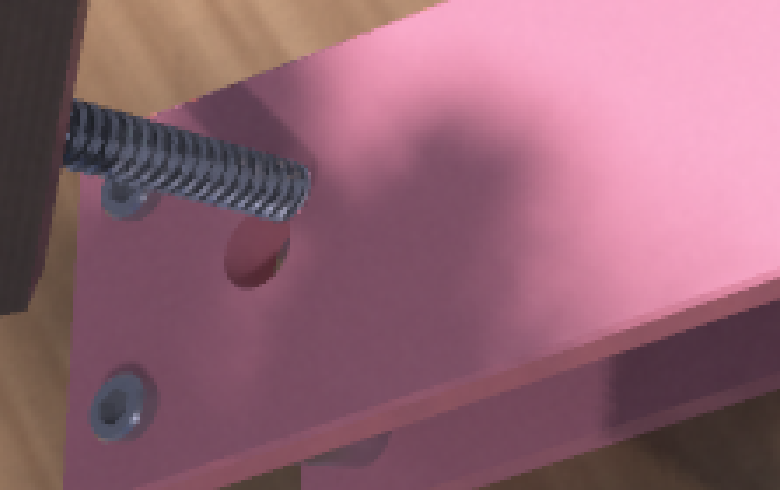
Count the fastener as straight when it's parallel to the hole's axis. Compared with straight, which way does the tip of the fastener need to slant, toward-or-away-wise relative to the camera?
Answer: Away from the camera
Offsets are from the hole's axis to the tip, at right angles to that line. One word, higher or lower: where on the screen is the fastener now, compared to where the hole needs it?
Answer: higher
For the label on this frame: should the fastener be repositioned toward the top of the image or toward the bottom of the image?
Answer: Bottom
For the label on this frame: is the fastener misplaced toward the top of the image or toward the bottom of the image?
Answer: Top
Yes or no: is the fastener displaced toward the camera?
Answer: Yes
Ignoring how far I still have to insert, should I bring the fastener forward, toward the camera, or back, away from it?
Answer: I should bring it back.
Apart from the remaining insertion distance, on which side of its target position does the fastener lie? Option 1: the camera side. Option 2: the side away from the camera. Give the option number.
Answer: 1
